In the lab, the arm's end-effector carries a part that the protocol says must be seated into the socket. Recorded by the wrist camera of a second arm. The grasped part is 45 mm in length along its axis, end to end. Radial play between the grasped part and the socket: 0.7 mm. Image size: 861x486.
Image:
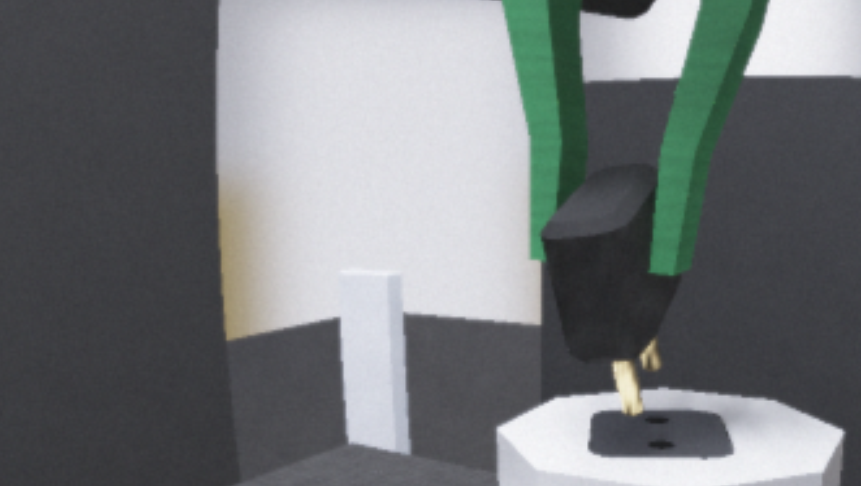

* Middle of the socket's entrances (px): [659, 431]
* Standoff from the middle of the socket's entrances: 9.4 mm
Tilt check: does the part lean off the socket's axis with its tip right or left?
Right
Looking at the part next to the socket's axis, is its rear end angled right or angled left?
Left
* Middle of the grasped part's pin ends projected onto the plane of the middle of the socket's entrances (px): [643, 430]
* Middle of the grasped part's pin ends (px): [643, 388]
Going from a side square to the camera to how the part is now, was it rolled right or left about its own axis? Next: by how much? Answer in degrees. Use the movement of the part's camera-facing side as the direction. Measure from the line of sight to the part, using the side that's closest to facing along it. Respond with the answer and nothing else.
Left, 18.1 degrees
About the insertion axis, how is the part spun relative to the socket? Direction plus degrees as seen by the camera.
CW 15.6°
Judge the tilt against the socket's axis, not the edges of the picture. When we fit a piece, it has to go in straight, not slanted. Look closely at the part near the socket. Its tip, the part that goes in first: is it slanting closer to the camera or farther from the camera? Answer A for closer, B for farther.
B
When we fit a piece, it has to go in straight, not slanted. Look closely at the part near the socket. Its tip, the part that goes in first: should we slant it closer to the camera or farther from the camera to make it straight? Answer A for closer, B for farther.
A
